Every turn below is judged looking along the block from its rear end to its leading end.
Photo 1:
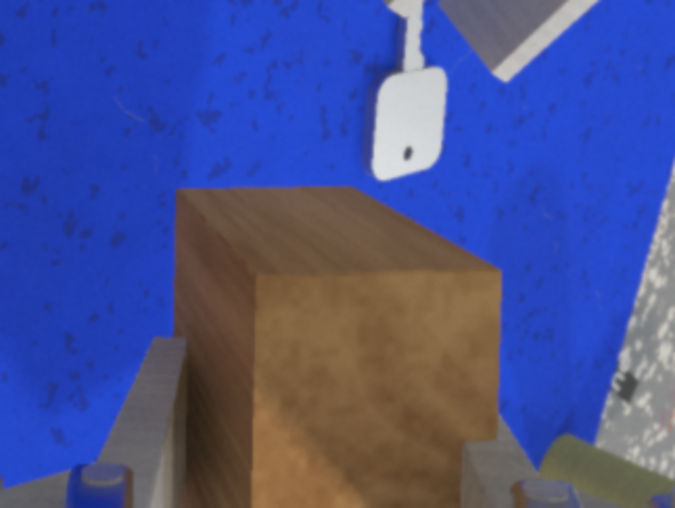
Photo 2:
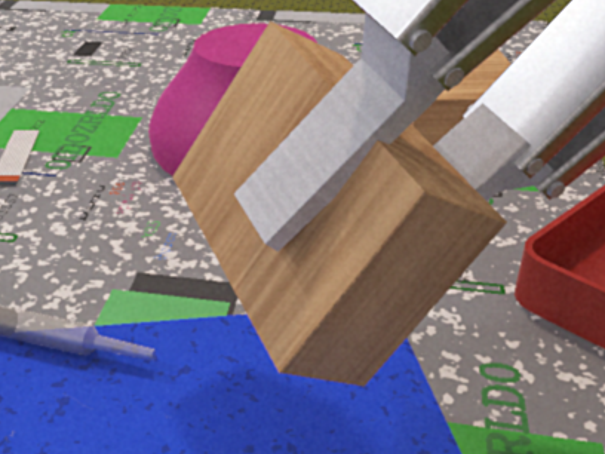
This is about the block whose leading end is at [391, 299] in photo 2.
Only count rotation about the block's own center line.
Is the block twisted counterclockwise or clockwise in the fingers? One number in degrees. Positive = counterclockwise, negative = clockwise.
-14

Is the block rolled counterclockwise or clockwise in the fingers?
clockwise
